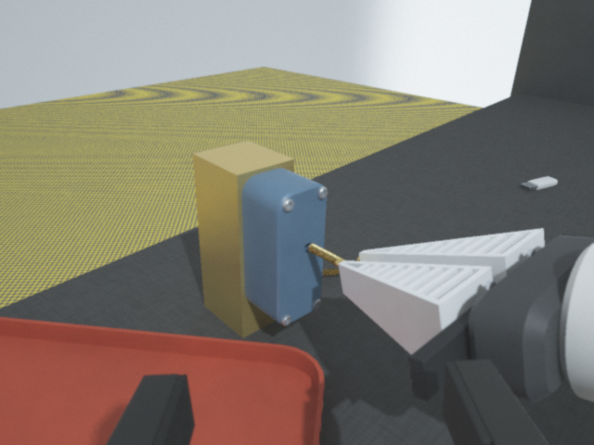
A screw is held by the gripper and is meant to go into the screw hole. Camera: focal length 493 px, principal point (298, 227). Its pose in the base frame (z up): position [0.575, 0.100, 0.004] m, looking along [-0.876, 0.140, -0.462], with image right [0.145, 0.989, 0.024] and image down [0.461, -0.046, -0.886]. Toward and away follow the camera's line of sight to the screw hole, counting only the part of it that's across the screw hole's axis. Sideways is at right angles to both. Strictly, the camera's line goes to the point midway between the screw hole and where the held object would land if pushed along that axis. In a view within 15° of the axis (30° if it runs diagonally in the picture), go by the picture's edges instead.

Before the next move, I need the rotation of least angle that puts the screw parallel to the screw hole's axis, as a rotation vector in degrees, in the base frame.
[0, 0, -2]
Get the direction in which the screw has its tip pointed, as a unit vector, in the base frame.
[-0.82, -0.58, 0.00]
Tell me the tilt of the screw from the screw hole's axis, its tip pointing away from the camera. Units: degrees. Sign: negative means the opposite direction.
-1.3
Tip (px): (311, 247)
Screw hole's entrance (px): (307, 248)
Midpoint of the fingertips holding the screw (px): (354, 271)
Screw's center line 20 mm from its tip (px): (338, 262)
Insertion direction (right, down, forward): [-0.67, -0.36, 0.65]
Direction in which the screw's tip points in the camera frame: [-0.69, -0.35, 0.63]
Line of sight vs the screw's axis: 53.2°
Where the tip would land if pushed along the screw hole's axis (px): (309, 246)
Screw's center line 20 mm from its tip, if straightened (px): (337, 262)
